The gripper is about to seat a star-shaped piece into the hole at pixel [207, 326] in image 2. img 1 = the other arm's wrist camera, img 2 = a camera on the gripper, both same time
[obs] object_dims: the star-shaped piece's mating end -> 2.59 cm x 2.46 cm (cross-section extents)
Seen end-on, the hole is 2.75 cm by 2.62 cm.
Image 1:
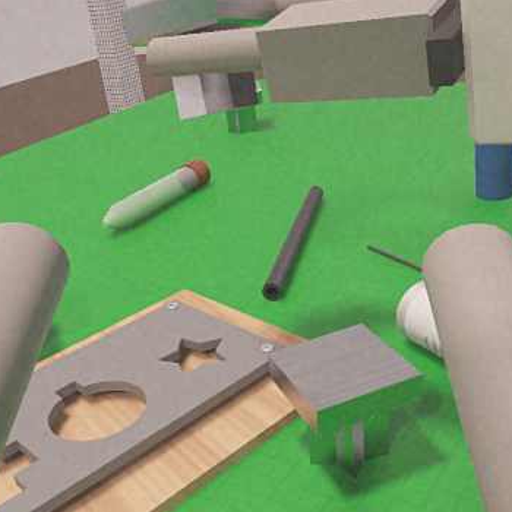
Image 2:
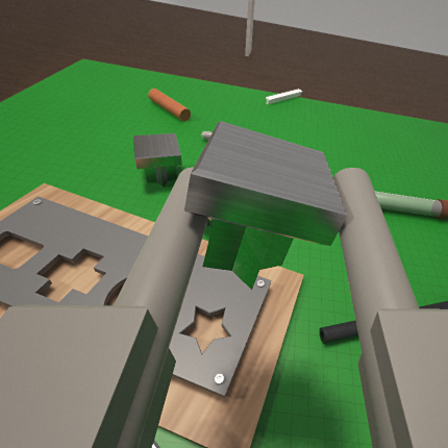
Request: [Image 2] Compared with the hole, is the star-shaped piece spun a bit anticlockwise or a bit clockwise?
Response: anticlockwise
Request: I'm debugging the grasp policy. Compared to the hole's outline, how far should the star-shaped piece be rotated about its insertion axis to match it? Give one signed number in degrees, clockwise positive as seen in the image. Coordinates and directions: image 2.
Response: 17°
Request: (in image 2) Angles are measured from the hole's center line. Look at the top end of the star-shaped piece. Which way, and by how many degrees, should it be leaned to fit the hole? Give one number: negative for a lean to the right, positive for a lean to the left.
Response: +11°
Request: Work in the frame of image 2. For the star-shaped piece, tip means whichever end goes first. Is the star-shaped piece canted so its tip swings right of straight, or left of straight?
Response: Left
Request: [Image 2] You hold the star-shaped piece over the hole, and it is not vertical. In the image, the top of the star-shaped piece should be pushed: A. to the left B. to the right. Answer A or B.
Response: A
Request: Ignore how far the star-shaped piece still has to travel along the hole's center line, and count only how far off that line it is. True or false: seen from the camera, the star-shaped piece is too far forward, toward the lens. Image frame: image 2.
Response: True
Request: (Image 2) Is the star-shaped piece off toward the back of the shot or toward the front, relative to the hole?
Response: Toward the front
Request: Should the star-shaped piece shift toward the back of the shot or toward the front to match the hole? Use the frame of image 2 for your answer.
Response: Toward the back
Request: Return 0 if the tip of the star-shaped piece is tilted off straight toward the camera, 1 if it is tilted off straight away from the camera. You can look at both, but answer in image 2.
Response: 0
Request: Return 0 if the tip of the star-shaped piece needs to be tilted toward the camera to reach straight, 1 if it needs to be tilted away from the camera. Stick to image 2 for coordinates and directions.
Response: 1
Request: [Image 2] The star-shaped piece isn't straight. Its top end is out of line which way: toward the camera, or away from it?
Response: away
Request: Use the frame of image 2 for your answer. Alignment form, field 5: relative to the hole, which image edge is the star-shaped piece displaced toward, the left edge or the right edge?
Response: Right edge
